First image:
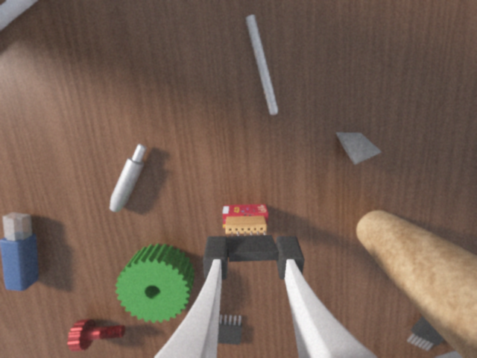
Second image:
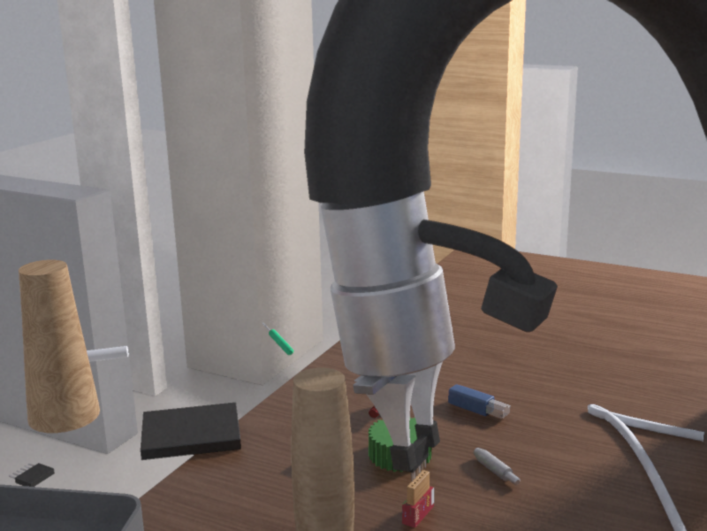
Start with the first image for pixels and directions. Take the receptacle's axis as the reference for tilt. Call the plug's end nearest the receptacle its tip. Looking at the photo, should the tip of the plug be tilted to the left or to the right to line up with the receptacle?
To the right.
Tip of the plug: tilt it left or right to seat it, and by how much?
Right by 4°
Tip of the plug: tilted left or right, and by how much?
Left by 4°
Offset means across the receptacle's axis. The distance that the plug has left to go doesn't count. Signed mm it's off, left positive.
-1.0 mm
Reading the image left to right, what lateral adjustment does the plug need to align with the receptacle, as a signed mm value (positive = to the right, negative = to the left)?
-1.0 mm
